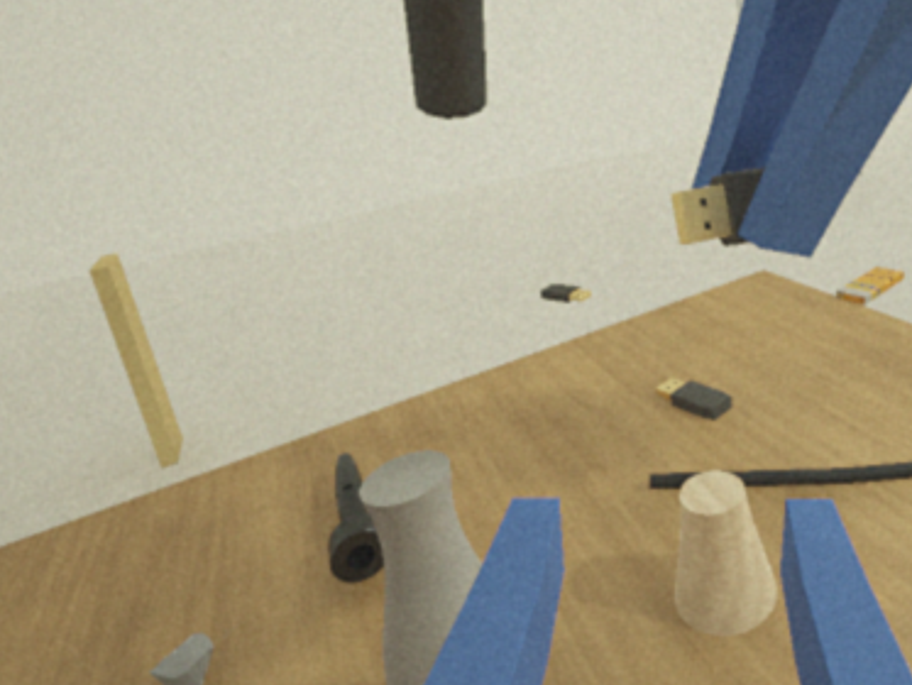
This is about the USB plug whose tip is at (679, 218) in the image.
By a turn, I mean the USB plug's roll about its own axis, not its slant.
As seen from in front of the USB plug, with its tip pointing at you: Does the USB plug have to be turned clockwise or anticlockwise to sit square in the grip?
Clockwise
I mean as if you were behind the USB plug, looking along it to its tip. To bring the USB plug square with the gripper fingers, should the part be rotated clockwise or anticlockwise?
Anticlockwise
